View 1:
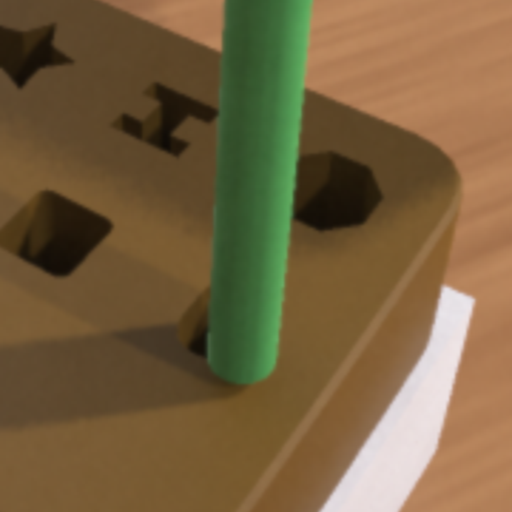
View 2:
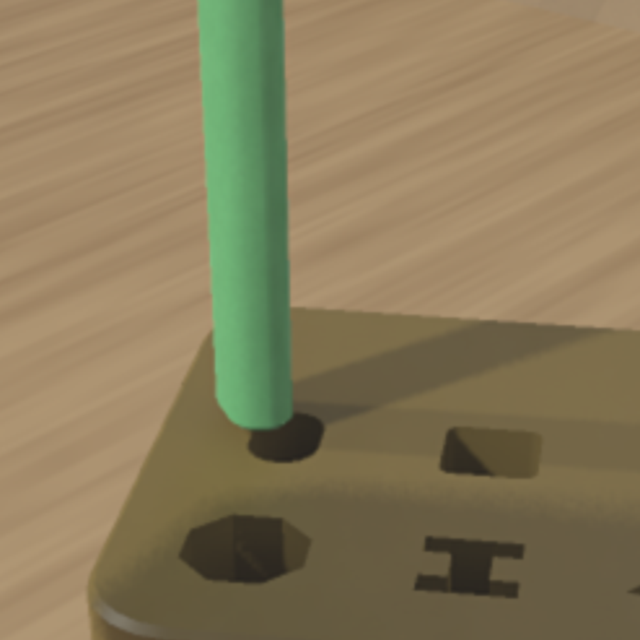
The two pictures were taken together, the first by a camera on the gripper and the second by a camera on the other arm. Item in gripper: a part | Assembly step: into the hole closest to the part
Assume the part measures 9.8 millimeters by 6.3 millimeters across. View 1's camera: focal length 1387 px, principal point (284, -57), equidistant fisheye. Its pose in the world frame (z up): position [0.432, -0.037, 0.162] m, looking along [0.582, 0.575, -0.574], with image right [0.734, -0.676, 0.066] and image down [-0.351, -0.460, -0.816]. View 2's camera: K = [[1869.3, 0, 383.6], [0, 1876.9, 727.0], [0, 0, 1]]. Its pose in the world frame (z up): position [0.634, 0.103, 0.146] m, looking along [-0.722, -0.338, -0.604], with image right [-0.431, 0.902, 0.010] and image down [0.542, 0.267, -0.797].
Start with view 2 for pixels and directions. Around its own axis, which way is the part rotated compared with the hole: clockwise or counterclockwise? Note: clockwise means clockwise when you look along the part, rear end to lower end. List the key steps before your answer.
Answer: Across its lower end, its midline runs from (230, 415) to (278, 406)
Matched to the hole, that would run from (229, 409) to (279, 413)
So it's rolled about 30° counterclockwise
Answer: Counterclockwise
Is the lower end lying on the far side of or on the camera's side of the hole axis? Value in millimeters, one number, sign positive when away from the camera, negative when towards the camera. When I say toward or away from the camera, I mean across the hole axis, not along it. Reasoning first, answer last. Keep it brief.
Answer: View 2: lower end at (254, 411), hole at (286, 436)
View 1: lower end at (241, 346), hole at (223, 318)
Let g be the gap along the axis, d the offset away from view 2's camera, and s the offset to the right in view 2
s ≈ -3.0 mm
In view 2 it looks 2.6 mm out along the axis: 0.88 g + 0.48 d = 2.6
In view 1 it looks -2.6 mm out along the axis: 0.63 g - 0.74 d + 0.23 s = -2.6
Solving: g = 1.1 mm, d = 3.5 mm
Answer: 3.5
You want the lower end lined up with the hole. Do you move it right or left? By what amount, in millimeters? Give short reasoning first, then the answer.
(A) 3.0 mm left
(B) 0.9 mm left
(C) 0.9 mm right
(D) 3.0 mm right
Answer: Lower end at (254, 411), hole at (286, 436)
Gap along the axis ≈ 1.1 mm
Pushed straight in, it lands at (255, 420)
Its miss has a component of 30.9 px left
Scale that way ≈ 10.16 px/mm
Offset = 30.9 / 10.16 = 3.0 mm
Answer: D
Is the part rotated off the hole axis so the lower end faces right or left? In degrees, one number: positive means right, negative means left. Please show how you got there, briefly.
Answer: Lower end at (254, 411)
30 mm back along its center line: (244, 107)
If it were straight, that would be at (244, 107)
The difference has a component of 0.0 px right
At about 11.24 px/mm, that's 0.0 / 11.24 = 0.0 mm
Its rear end leans asin(0.0 / 30) = 0° that way
Answer: 0
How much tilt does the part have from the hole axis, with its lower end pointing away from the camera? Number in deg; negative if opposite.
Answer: 0
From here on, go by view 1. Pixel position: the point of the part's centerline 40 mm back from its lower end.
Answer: (266, 8)
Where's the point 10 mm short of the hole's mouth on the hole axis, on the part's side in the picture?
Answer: (227, 249)
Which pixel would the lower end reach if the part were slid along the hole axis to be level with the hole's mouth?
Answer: (241, 353)
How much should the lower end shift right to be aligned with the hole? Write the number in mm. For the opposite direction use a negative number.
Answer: -1.9
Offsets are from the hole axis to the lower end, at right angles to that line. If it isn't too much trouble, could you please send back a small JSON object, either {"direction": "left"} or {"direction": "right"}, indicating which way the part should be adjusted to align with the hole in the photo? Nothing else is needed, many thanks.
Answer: {"direction": "left"}
